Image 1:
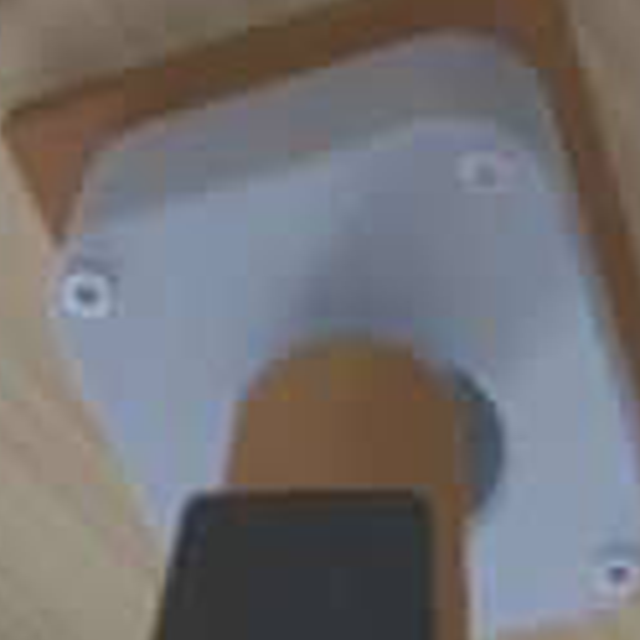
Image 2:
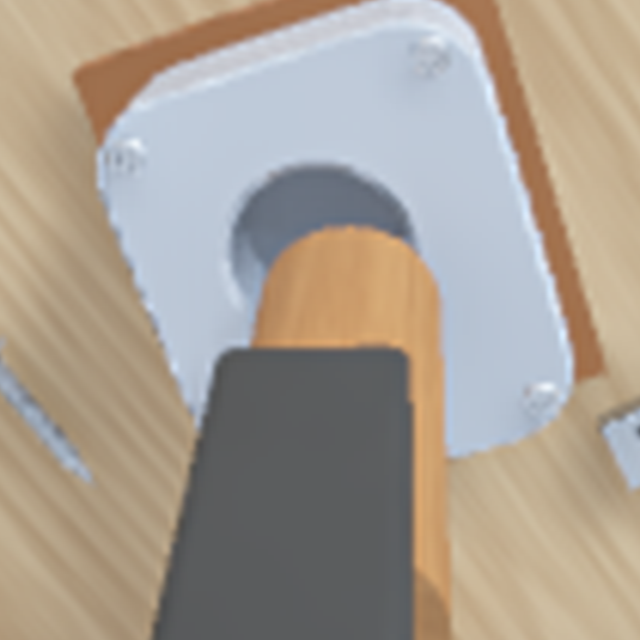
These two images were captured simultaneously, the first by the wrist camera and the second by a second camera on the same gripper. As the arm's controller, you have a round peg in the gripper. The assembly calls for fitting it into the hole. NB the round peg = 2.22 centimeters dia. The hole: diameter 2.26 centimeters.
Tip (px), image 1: (348, 443)
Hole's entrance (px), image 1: (393, 456)
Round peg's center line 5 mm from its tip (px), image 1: (346, 468)
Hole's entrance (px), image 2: (318, 258)
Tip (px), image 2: (350, 310)
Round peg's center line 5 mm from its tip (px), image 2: (348, 329)
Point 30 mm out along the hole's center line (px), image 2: (299, 354)
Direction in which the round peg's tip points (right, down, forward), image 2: [0.01, -0.51, 0.86]
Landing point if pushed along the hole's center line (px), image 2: (352, 295)
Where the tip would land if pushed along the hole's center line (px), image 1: (350, 414)

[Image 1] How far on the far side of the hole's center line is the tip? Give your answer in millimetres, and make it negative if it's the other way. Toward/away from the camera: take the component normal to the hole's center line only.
-4.6

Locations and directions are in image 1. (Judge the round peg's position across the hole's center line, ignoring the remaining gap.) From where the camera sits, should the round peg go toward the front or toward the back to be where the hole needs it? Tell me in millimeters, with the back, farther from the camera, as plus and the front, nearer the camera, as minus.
+4.6 mm

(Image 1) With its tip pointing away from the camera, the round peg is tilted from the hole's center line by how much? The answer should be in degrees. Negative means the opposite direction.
+6

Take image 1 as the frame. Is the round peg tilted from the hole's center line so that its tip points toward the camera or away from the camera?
Away

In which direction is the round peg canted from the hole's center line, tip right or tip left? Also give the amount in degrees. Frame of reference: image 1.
0 degrees

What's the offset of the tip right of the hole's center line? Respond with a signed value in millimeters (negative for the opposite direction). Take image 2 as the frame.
+4.9

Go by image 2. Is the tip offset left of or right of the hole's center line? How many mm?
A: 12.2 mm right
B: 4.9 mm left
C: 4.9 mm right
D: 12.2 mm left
C
